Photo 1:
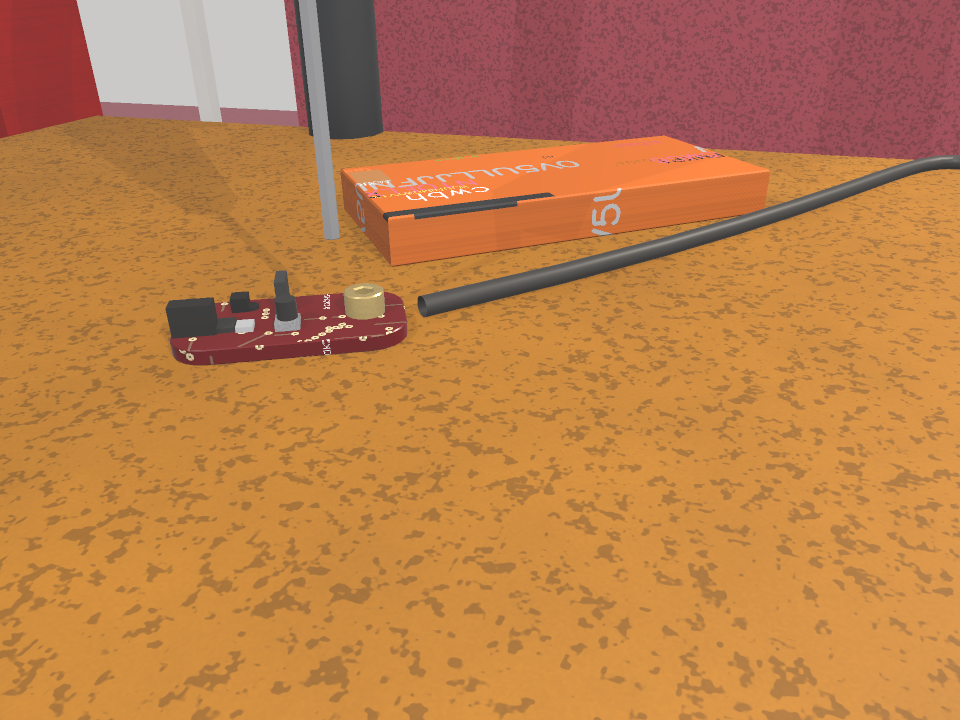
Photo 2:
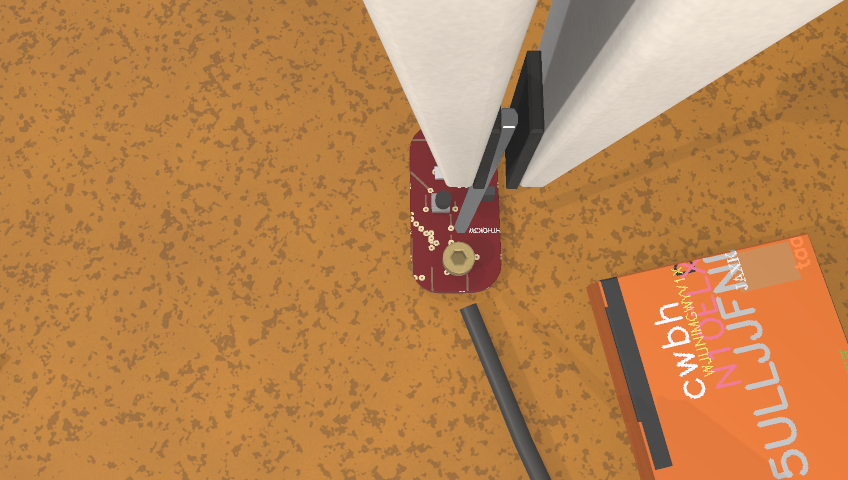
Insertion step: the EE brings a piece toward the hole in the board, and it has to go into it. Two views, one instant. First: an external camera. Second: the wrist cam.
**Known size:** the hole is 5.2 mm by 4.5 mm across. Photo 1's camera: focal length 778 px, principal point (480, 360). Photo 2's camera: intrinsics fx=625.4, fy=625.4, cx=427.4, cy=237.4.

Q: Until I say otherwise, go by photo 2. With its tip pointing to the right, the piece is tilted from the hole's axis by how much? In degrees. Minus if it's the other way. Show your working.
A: Tip at (460, 227)
50 mm back along its center line: (482, 177)
If it were straight, that would be at (472, 177)
The difference has a component of 10.4 px to the right
At about 4.33 px/mm, that's 10.4 / 4.33 = 2.4 mm
Its top leans asin(2.4 / 50) = 3° that way, so its tip points to the left
So: -3
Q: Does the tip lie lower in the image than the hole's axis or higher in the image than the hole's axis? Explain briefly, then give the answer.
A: Tip at (460, 227), hole at (458, 257)
Gap along the axis ≈ 14.8 mm
Pushed straight in, it lands at (458, 237)
Its miss has a component of 19.7 px toward the top of the picture
Scale that way ≈ 2.96 px/mm
Offset = 19.7 / 2.96 = 6.7 mm
So: higher
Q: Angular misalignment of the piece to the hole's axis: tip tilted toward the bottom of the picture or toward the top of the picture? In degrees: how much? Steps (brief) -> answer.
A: Tip at (460, 227)
50 mm back along its center line: (482, 177)
If it were straight, that would be at (472, 177)
The difference has a component of 0.1 px toward the top of the picture
At about 4.14 px/mm, that's 0.1 / 4.14 = 0.0 mm
Its top leans asin(0.0 / 50) = 0° that way
So: 0 deg
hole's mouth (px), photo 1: (363, 290)
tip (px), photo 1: (332, 238)
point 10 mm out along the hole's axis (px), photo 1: (360, 254)
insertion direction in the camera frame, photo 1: [0.02, 0.89, 0.46]
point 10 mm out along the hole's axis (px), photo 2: (460, 251)
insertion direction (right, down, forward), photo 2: [0.00, 0.21, 0.98]
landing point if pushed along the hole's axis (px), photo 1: (338, 291)
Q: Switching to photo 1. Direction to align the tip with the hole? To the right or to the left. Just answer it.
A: right
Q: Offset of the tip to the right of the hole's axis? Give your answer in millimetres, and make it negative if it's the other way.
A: -6.6
